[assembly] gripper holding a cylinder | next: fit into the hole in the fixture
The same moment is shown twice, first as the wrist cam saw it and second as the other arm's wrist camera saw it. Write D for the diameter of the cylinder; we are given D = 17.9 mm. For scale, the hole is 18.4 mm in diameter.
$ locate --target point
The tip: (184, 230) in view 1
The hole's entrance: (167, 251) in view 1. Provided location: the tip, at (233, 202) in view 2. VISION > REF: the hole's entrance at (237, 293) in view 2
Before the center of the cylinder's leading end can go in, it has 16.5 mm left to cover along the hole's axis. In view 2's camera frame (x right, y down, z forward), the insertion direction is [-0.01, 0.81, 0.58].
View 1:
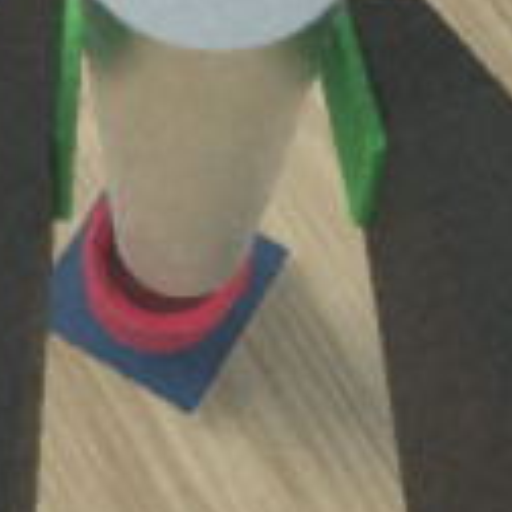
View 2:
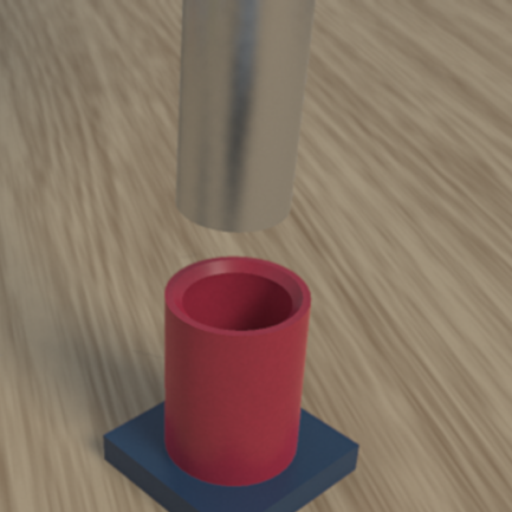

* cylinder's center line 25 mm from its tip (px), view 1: (189, 181)
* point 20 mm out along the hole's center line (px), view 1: (175, 224)
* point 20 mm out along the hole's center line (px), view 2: (242, 183)
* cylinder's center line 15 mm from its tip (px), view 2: (240, 111)
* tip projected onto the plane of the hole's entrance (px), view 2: (229, 292)
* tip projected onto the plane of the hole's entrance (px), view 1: (177, 251)
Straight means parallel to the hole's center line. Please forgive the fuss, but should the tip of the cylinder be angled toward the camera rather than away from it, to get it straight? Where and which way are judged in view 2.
Yes
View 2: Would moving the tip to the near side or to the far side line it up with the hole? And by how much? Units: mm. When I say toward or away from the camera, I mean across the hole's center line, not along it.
near side, 0.3 mm
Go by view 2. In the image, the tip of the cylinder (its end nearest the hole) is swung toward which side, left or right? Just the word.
left
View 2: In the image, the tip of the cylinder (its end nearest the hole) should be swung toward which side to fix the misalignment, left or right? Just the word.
right
